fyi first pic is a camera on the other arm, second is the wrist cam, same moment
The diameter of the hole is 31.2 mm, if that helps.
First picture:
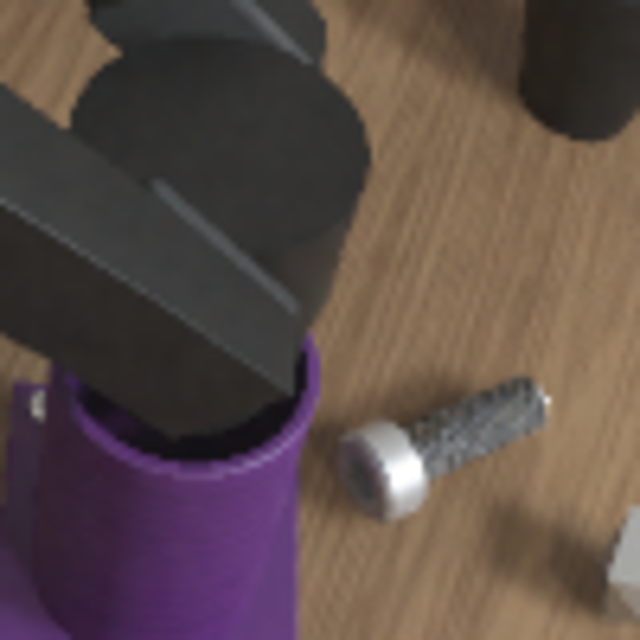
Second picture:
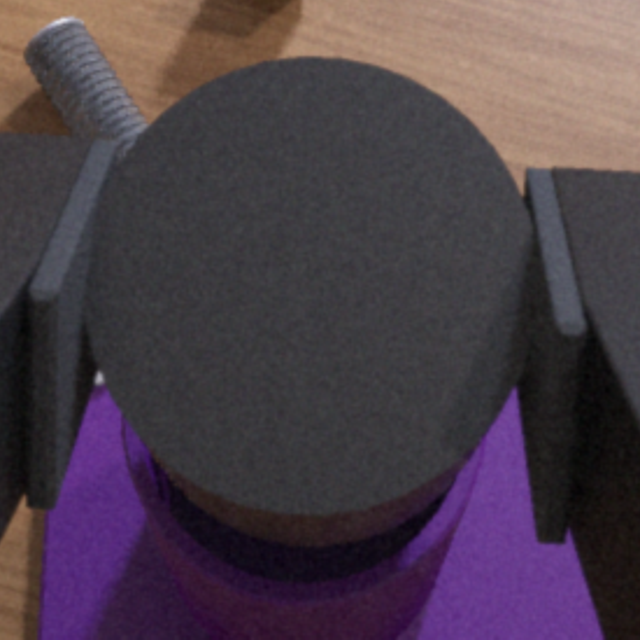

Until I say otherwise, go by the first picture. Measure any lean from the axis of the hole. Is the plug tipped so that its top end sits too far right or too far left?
left
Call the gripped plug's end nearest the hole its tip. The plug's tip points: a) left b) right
b
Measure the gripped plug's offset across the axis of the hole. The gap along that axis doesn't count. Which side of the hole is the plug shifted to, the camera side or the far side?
The camera side, 1 mm.
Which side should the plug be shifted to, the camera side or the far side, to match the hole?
The far side, 1 mm.
